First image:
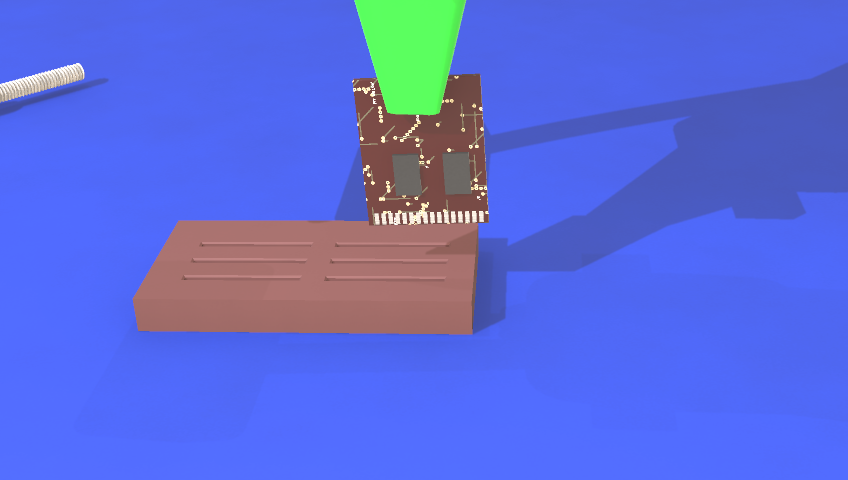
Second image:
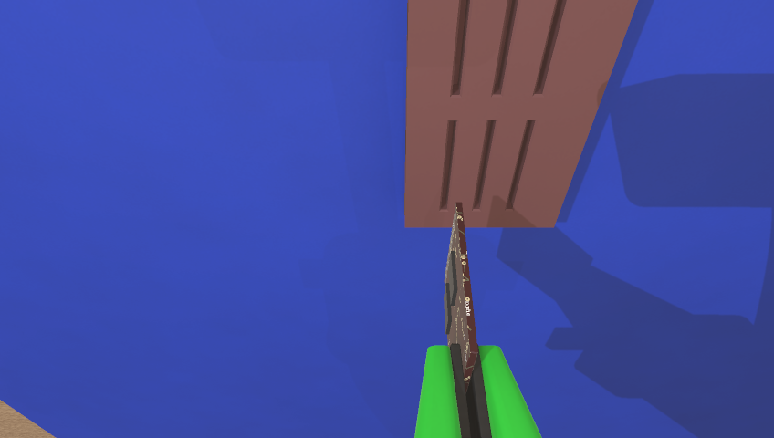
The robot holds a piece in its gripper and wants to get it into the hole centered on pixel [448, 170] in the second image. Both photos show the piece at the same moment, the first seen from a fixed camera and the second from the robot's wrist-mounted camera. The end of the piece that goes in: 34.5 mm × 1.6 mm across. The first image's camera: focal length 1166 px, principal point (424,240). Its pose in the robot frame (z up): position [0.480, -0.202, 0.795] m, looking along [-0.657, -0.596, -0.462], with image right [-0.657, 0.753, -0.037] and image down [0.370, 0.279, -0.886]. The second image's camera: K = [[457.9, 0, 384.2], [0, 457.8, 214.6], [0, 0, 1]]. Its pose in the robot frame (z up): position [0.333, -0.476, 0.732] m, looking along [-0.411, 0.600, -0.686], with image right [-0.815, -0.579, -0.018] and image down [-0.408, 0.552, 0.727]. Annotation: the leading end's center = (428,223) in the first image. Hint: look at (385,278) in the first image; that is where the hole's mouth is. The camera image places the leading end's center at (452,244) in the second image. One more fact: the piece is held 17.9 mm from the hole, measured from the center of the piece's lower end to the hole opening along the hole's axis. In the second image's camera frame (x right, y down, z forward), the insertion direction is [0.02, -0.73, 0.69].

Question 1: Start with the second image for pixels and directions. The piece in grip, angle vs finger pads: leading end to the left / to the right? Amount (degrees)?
Right, 3 deg
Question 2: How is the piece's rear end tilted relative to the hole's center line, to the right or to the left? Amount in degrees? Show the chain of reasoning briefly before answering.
Leading end at (452,244)
30 mm back along its center line: (459,333)
If it were straight, that would be at (462,336)
The difference has a component of 2.6 px to the left
At about 4.03 px/mm, that's 2.6 / 4.03 = 0.6 mm
Its rear end leans asin(0.6 / 30) = 1° that way, so its leading end points to the right
So: Left, 1 deg
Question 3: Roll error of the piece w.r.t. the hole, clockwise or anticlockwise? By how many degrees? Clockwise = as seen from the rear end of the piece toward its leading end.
Clockwise, 1 deg
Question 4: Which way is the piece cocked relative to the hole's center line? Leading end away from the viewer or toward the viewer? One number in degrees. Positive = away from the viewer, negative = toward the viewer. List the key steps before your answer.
Leading end at (452,244)
30 mm back along its center line: (459,333)
If it were straight, that would be at (462,336)
The difference has a component of 2.6 px toward the viewer
At about 1.97 px/mm, that's 2.6 / 1.97 = 1.3 mm
Its rear end leans asin(1.3 / 30) = 2° that way, so its leading end points away from the viewer
So: 2
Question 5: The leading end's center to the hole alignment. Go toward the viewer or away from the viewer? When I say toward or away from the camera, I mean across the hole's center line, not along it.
Toward
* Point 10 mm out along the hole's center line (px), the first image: (383,248)
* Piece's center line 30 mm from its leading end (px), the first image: (420,127)
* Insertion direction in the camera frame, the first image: [0.04, 0.89, 0.46]
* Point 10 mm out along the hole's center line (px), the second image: (450,193)
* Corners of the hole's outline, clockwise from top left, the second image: (449,122), (456,121), (447,210), (440,210)
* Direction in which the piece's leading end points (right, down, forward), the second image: [0.05, -0.70, 0.71]
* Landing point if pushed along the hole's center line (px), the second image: (447,201)
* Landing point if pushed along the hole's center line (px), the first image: (431,277)
